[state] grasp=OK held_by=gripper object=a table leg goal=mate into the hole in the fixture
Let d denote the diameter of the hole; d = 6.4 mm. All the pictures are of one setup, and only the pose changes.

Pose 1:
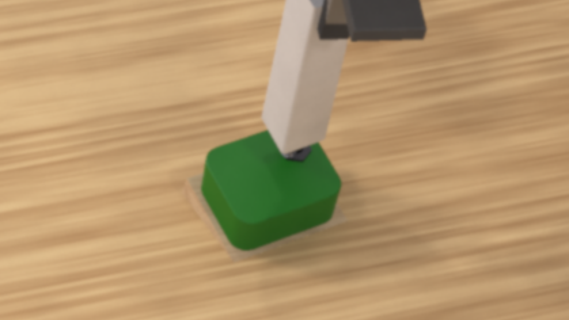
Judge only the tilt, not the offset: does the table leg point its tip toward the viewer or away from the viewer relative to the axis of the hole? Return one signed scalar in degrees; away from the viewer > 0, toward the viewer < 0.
3
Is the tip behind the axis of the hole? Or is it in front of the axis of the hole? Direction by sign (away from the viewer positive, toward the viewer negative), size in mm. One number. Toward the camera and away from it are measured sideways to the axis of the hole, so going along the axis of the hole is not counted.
-3.7

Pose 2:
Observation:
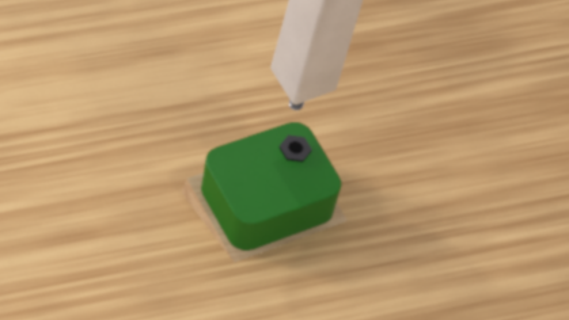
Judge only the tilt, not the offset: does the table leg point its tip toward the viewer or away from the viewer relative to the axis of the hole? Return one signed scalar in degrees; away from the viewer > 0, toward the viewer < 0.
1
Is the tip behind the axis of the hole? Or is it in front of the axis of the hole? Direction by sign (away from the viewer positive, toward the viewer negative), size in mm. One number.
0.6

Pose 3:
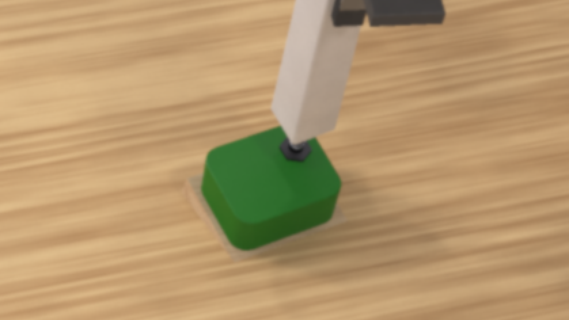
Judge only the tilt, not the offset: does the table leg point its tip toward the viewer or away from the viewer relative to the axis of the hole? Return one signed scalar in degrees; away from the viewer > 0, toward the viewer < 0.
2
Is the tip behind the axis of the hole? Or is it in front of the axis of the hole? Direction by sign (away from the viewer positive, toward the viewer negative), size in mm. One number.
-1.3

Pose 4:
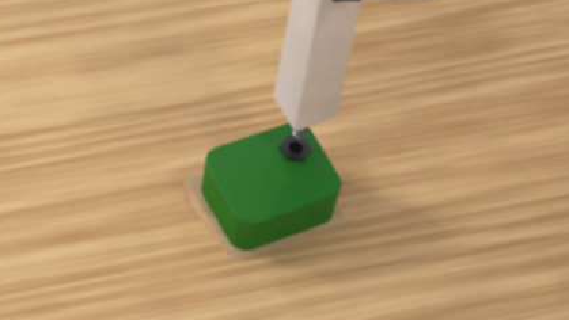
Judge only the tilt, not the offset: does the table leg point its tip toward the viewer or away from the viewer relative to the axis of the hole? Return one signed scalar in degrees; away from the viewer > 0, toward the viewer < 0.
-1
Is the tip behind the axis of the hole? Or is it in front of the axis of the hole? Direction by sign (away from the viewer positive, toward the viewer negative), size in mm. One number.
2.7

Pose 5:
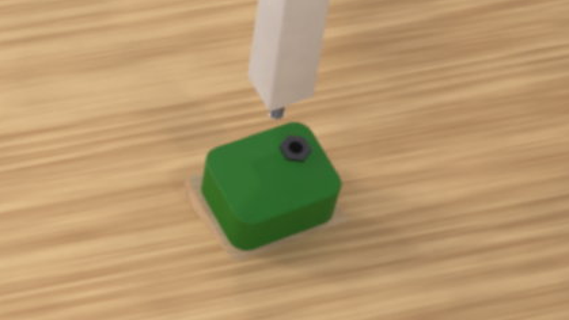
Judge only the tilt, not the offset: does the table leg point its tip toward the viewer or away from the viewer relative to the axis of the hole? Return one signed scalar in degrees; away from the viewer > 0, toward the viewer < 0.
-1
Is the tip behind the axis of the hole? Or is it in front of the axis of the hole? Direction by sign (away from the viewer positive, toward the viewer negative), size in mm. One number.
-3.9
